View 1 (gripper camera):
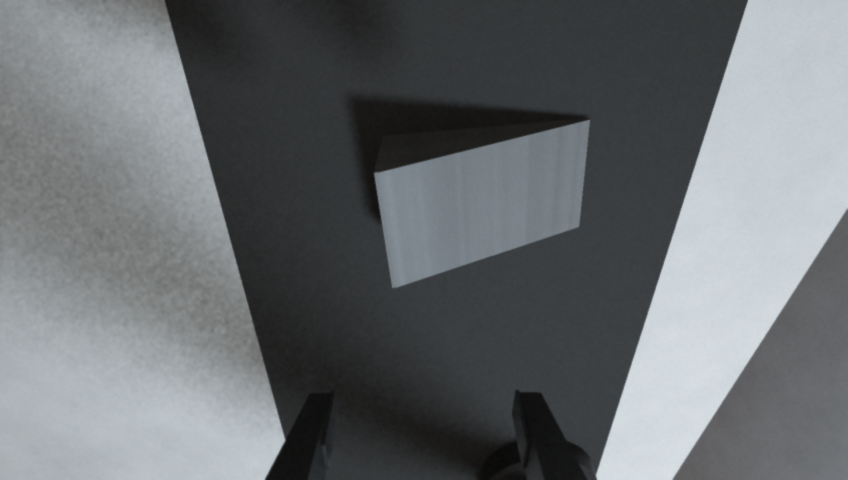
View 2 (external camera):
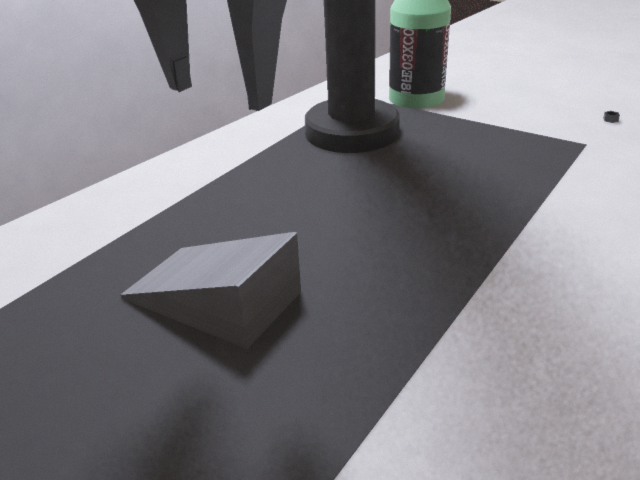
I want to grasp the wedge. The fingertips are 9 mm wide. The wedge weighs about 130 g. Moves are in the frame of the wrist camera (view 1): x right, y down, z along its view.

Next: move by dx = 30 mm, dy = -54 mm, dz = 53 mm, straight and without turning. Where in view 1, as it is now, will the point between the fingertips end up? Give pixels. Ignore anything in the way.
(505, 210)

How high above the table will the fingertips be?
64 mm

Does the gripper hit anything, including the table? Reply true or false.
false

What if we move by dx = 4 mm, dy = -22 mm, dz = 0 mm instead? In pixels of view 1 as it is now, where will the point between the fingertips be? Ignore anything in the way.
(440, 317)

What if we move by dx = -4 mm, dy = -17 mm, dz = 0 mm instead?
(410, 338)

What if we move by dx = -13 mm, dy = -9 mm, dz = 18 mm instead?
(382, 349)
